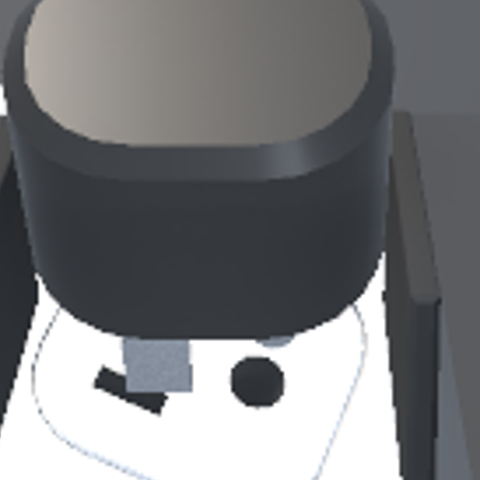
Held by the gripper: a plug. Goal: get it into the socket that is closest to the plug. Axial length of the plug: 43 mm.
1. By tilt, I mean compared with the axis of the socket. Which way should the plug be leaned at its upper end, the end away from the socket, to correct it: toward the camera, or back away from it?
Toward the camera
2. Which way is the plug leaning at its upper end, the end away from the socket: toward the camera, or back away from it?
Back away from it
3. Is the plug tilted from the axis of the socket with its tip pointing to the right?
yes
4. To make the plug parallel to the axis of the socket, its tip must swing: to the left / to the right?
left
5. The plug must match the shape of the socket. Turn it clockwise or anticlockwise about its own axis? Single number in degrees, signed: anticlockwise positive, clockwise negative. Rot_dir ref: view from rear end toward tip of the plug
-21
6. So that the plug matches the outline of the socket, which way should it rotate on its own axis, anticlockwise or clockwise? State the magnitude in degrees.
clockwise, 21 degrees
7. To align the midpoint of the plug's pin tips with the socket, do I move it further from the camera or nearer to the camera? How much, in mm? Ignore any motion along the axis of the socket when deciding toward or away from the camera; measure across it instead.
nearer, 2.0 mm
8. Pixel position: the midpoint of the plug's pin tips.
(215, 330)
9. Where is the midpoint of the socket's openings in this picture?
(203, 357)
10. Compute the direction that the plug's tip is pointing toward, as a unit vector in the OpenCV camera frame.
[0.00, 0.68, 0.73]
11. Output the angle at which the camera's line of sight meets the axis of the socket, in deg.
25 degrees
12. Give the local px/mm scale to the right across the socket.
10.0
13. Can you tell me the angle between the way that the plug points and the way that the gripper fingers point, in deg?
60 degrees
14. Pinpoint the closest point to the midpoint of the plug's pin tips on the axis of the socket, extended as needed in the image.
(206, 348)
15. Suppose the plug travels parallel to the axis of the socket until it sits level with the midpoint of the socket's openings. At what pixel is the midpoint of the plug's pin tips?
(212, 340)
